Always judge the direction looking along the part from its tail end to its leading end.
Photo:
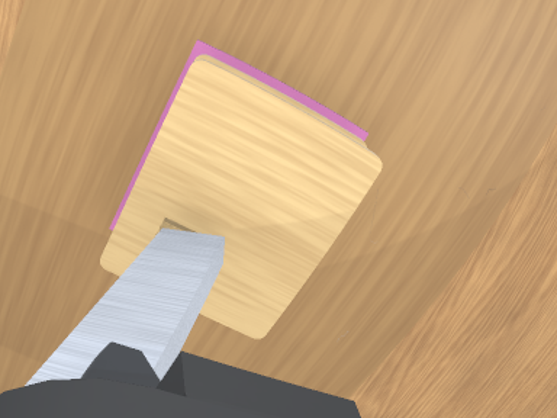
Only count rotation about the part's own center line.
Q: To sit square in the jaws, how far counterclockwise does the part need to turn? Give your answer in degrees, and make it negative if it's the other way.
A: -24

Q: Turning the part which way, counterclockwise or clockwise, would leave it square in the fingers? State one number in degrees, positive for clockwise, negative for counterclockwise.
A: 24
